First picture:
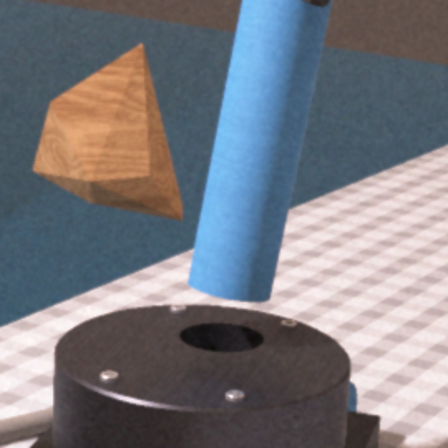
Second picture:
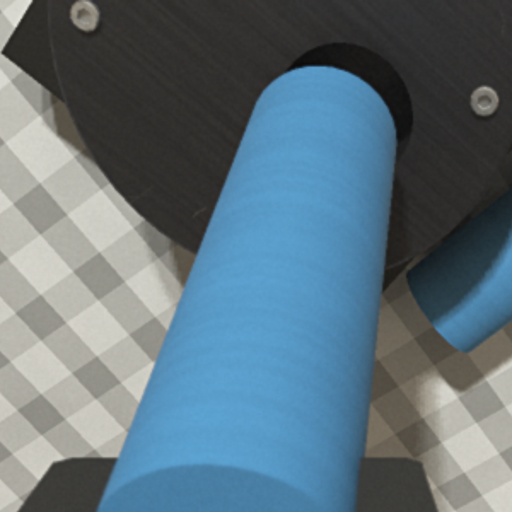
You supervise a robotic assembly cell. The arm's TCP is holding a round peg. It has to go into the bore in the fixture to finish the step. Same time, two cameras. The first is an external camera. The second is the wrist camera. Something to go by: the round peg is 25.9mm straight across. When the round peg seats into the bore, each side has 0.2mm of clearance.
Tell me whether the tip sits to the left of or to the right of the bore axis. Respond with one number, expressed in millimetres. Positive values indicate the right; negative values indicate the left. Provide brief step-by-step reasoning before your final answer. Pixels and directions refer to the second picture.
Tip at (323, 140), bore at (343, 116)
Gap along the axis ≈ 15.9 mm
Pushed straight in, it lands at (334, 119)
Its miss has a component of 9.5 px to the left
Scale that way ≈ 5.23 px/mm
Offset = 9.5 / 5.23 = 1.8 mm
Answer: -1.8

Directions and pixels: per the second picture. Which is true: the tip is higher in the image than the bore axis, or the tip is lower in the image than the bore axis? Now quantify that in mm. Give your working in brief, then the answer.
Tip at (323, 140), bore at (343, 116)
Gap along the axis ≈ 15.9 mm
Pushed straight in, it lands at (334, 119)
Its miss has a component of 3.4 px toward the bottom of the picture
Scale that way ≈ 5.41 px/mm
Offset = 3.4 / 5.41 = 0.6 mm
Answer: 0.6 mm lower

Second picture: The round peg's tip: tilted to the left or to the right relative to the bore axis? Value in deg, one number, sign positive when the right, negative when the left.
-1

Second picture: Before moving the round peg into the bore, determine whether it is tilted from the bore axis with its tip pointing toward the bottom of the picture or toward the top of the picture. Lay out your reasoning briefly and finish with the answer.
Tip at (323, 140)
50 mm back along its center line: (288, 286)
If it were straight, that would be at (274, 230)
The difference has a component of 57.8 px toward the bottom of the picture
At about 7.02 px/mm, that's 57.8 / 7.02 = 8.2 mm
Its rear end leans asin(8.2 / 50) = 9° that way, so its tip points toward the top of the picture
Answer: Up

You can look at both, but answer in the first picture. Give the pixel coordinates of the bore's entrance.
(221, 337)

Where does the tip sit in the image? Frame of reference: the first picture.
(229, 290)

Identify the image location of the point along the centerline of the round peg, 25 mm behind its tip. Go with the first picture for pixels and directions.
(244, 211)

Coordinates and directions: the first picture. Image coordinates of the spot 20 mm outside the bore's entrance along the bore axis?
(225, 276)

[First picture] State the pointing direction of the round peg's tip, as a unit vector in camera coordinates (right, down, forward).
[-0.21, 0.96, 0.20]

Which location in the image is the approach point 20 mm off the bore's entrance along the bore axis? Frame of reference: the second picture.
(330, 142)

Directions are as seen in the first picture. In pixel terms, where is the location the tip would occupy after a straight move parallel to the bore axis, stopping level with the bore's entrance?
(226, 338)

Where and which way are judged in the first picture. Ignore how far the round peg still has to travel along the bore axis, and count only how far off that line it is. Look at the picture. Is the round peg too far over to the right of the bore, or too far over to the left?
right

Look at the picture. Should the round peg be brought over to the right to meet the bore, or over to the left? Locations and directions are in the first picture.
left
